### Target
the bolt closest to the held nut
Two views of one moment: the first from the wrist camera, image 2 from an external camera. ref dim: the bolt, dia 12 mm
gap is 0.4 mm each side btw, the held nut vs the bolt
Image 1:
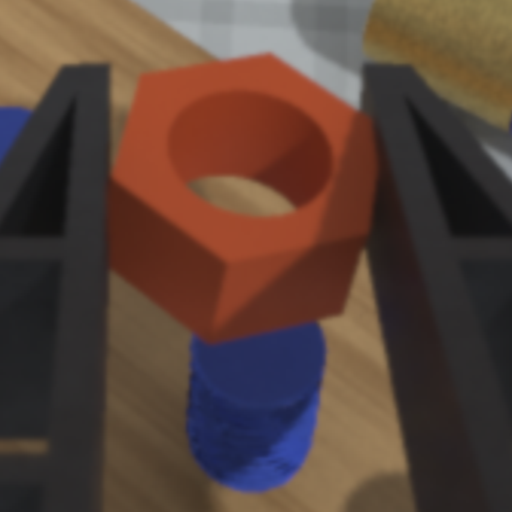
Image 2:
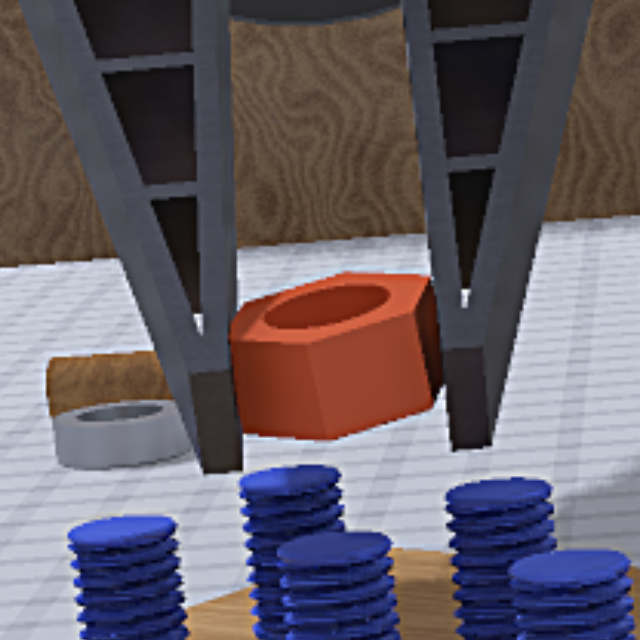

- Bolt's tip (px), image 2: [333, 542]
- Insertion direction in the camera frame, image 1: [0.00, 0.59, 0.80]
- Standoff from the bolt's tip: 14.3 mm
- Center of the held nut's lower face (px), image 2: [348, 403]
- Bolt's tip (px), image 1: [259, 345]
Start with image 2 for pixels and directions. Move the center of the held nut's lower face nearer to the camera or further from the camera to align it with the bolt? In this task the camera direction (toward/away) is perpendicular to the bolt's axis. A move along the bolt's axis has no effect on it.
Further
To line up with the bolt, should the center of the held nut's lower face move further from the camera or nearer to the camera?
Further
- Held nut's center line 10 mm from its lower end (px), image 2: [327, 308]
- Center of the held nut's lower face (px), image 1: [230, 236]
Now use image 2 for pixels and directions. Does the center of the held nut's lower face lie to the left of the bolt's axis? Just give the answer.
No
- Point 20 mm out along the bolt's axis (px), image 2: [313, 346]
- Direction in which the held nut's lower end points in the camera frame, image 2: [0.18, 0.90, 0.39]
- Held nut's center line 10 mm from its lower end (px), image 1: [250, 152]
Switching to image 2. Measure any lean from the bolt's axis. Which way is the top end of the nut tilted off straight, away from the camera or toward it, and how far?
Toward the camera, 8.6 degrees
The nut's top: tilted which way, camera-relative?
Toward the camera.
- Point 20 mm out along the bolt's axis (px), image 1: [273, 223]
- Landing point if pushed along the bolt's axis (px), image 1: [224, 321]
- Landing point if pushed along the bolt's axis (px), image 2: [362, 544]
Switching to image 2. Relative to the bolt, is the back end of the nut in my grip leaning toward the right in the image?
No
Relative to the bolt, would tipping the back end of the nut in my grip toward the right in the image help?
Yes
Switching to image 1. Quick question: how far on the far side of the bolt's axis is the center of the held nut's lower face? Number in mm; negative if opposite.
+1.9
